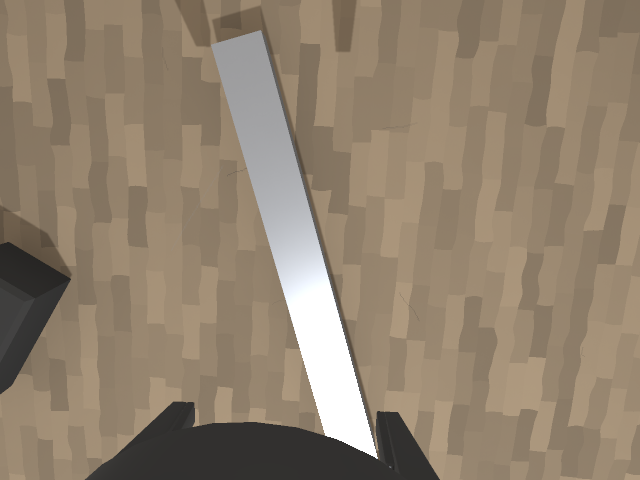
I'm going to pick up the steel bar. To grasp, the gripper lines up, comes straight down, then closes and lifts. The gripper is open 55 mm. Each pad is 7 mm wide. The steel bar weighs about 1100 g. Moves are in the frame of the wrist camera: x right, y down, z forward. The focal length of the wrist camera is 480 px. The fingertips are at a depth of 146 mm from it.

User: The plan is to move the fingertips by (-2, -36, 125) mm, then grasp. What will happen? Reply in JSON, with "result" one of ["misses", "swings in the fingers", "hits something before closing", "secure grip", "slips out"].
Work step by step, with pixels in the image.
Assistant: Open fingertips: (249, 268) and (346, 272)
Their height above the table: 29 mm
Way in: clear.
Between the pads: nothing. They close 10 mm short of it.
Answer: {"result": "misses"}

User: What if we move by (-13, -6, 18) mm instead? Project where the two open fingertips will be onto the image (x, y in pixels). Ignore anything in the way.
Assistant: (170, 375) and (331, 383)

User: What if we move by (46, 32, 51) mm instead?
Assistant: (339, 445) and (474, 452)

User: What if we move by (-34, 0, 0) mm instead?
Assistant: (84, 410) and (264, 419)
